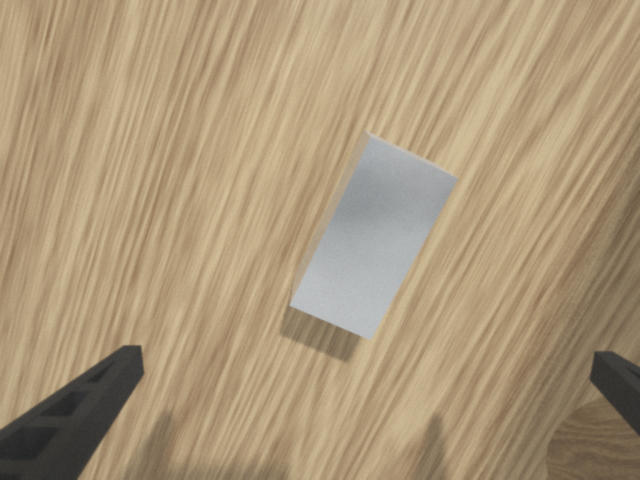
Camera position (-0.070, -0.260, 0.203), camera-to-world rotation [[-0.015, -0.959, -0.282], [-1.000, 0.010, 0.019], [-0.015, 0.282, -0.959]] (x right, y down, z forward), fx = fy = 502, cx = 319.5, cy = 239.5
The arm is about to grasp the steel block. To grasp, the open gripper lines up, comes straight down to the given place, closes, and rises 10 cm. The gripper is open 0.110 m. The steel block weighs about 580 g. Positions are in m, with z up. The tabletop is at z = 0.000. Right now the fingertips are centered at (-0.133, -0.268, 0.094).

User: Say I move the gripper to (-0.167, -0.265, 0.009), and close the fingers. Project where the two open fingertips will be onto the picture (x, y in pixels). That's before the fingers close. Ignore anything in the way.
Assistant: (214, 329) and (472, 332)

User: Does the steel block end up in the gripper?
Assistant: No.

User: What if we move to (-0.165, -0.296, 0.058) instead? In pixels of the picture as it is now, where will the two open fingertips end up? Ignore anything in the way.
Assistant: (273, 389) and (606, 393)

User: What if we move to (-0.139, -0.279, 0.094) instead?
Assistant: (187, 377) and (631, 383)

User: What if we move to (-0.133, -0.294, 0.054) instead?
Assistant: (264, 296) and (609, 300)
